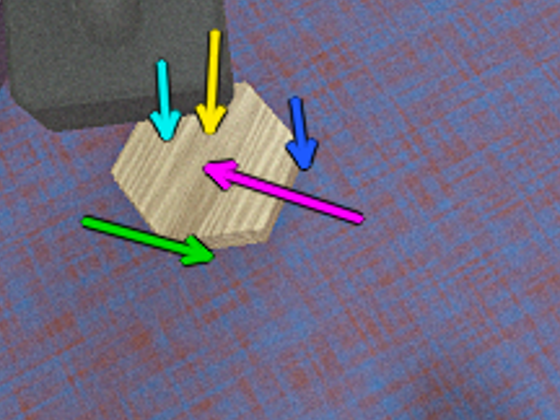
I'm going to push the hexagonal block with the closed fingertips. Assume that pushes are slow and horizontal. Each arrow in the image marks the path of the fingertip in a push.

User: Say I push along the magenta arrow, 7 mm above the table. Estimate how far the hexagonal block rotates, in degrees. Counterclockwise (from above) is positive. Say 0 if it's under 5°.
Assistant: 0
